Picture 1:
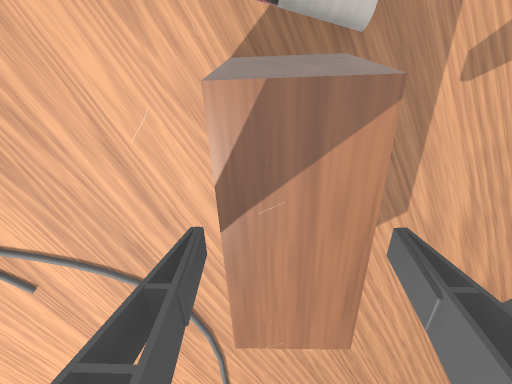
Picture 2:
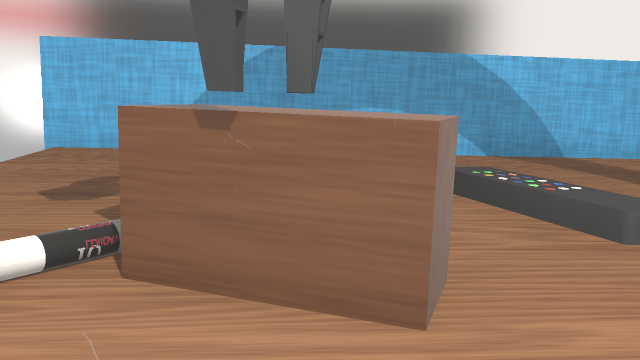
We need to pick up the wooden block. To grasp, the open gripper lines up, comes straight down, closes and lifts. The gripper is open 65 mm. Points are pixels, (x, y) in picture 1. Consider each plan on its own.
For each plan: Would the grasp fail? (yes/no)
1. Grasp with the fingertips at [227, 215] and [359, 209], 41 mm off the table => no
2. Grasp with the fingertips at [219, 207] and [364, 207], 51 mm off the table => no
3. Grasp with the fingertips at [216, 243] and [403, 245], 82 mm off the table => yes
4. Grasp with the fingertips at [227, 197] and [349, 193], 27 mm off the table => no
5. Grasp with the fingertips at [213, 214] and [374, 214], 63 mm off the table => no
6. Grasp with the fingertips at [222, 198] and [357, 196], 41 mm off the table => no
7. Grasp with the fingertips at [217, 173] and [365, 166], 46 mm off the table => no
